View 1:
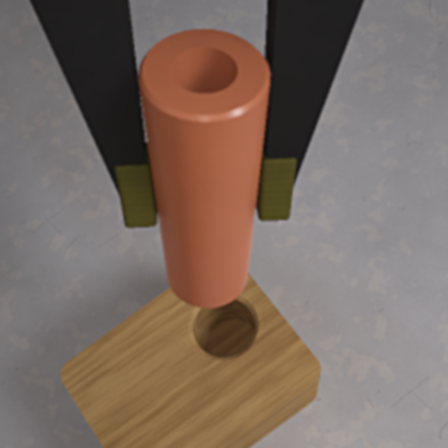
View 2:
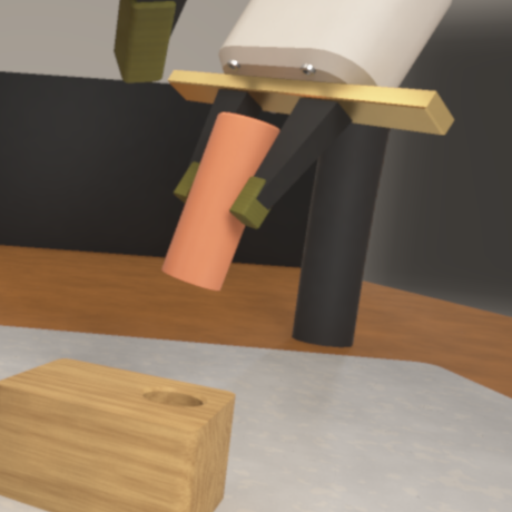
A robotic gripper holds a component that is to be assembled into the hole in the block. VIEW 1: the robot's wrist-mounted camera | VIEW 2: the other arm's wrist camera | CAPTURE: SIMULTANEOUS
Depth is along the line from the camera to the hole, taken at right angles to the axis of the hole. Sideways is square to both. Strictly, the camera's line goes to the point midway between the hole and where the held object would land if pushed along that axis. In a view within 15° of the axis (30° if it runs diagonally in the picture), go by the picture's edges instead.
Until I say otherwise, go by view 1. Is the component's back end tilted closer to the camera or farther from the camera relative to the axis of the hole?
farther
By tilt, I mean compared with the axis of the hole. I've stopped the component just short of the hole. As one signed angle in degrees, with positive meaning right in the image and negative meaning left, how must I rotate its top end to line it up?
-13°
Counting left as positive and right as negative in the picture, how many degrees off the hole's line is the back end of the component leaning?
-13°
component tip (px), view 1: (207, 272)
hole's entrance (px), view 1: (223, 325)
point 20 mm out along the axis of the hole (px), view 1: (214, 307)
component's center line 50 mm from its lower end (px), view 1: (205, 120)
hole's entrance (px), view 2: (173, 396)
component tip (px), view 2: (190, 279)
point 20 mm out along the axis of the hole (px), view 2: (178, 345)
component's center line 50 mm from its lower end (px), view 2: (239, 150)
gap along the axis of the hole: 45.8 mm
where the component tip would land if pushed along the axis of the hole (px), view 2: (177, 397)
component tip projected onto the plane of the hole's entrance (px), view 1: (229, 324)
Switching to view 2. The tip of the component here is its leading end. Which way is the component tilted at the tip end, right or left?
Left
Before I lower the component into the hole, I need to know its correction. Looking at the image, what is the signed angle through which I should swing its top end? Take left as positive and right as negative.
14°
